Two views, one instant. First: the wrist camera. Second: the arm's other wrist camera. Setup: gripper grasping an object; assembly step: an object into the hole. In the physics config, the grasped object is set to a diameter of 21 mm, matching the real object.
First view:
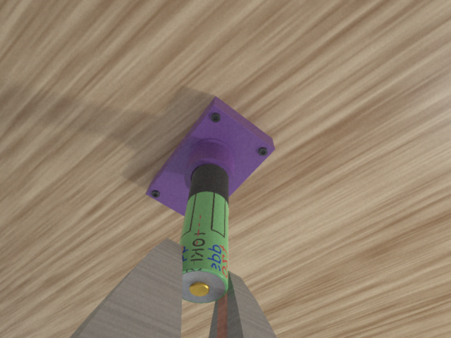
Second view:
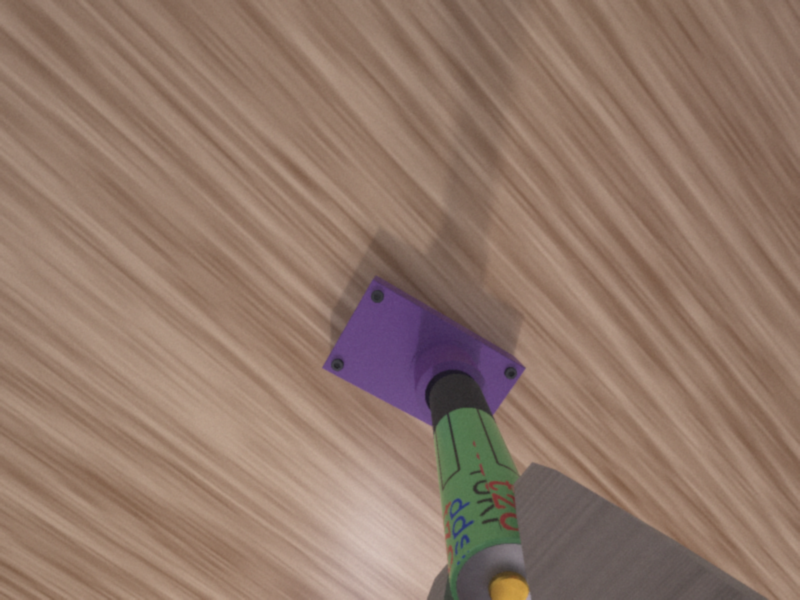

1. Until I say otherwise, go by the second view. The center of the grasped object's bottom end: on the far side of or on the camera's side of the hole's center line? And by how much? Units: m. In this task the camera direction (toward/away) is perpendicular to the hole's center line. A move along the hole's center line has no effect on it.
0.001 m to the far side
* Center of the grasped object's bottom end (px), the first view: (210, 179)
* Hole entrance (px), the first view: (209, 179)
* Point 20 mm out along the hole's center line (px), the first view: (206, 200)
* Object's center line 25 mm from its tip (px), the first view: (207, 207)
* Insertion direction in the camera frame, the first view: [0.03, -0.52, 0.86]
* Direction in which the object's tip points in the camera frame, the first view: [0.01, -0.54, 0.84]
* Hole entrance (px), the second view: (451, 394)
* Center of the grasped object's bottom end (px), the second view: (455, 398)
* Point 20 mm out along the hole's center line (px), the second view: (460, 422)
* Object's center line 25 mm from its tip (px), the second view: (466, 436)
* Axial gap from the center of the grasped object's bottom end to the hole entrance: 0.001 m
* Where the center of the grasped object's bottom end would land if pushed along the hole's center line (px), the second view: (455, 396)
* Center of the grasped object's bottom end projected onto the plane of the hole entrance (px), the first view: (210, 177)
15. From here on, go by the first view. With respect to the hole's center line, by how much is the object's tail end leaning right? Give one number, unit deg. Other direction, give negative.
1
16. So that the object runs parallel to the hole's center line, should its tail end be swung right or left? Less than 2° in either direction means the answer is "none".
none
